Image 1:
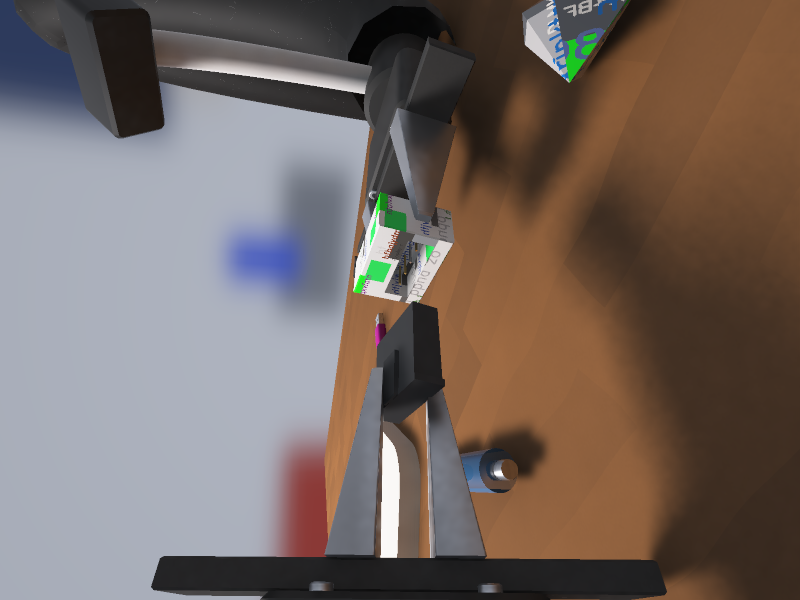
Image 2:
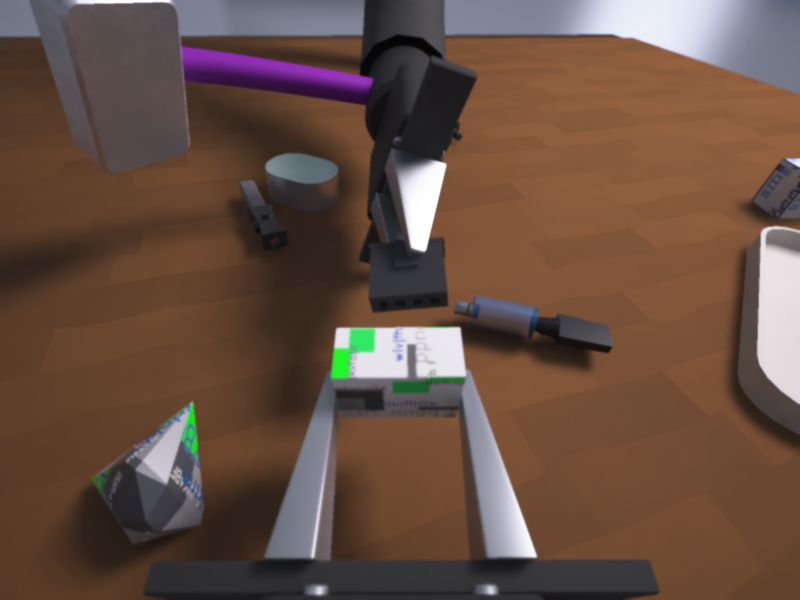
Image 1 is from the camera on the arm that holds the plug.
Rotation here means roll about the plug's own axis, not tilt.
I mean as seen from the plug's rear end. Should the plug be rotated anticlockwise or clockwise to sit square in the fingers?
anticlockwise
